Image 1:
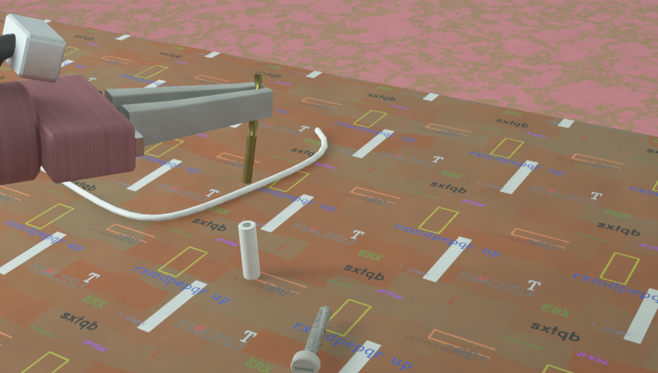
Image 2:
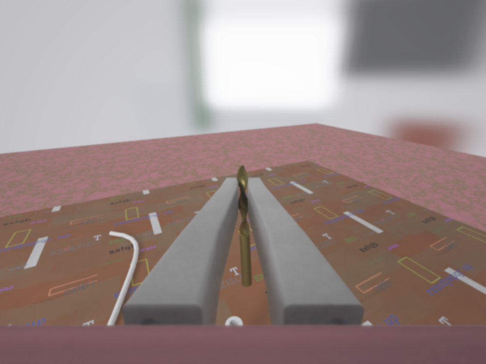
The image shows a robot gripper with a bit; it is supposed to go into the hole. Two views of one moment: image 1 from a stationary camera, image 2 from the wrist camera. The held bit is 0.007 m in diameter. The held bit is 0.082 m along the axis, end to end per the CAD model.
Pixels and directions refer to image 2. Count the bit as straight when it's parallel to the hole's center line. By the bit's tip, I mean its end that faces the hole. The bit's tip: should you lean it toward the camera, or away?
away

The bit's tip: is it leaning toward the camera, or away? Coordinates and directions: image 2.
toward

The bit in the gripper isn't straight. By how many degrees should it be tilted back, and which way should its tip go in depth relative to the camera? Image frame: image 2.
14°, tip away from the camera

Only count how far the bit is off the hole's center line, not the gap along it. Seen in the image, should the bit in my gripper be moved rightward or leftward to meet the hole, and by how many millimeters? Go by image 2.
Leftward, 9.3 mm

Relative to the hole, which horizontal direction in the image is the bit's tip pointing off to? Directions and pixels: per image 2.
Right
